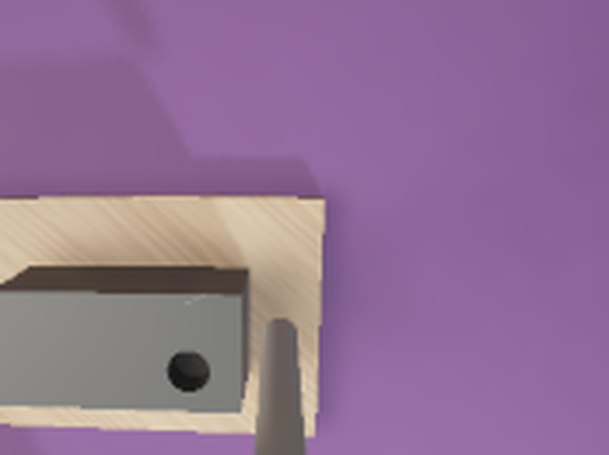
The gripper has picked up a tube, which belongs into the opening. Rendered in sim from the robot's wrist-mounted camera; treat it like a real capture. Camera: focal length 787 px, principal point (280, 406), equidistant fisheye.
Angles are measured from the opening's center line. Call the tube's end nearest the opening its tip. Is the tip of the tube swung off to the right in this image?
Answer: No.
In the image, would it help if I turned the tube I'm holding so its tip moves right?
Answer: Yes
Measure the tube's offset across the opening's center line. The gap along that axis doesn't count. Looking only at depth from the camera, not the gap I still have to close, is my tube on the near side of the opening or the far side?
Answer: It's on the near side.
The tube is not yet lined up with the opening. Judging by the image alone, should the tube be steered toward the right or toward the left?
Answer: Toward the left
